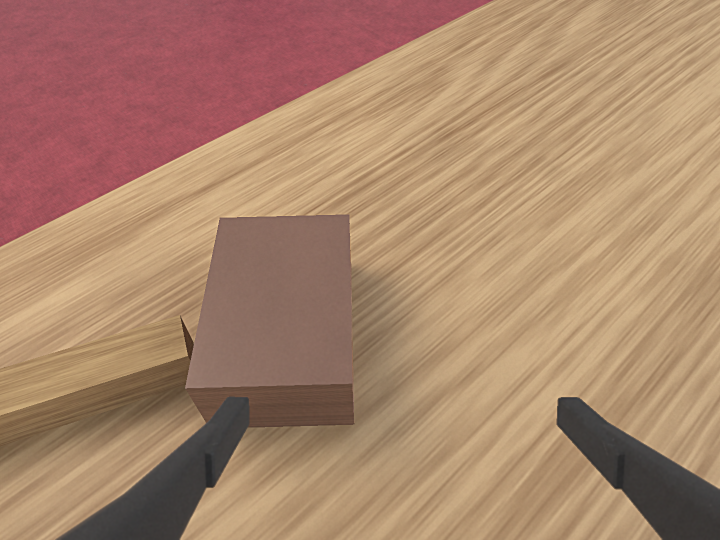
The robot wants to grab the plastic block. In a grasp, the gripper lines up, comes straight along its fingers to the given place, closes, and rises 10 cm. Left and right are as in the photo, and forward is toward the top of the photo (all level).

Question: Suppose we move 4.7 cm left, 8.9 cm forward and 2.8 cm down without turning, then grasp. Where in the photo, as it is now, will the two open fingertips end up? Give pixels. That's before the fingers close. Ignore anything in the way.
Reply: (180, 240) and (378, 239)

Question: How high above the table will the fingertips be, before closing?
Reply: 4.7 cm

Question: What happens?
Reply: The fingers miss it, and close on air.
